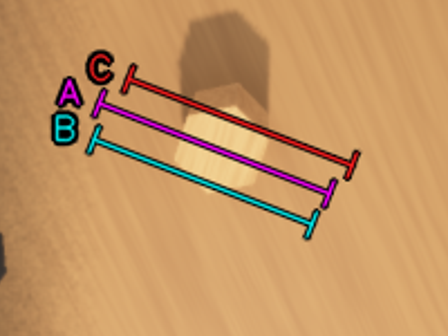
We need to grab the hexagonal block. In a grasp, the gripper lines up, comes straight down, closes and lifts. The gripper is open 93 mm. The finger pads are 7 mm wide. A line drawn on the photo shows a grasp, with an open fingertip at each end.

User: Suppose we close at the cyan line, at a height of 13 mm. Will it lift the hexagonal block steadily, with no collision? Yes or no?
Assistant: No
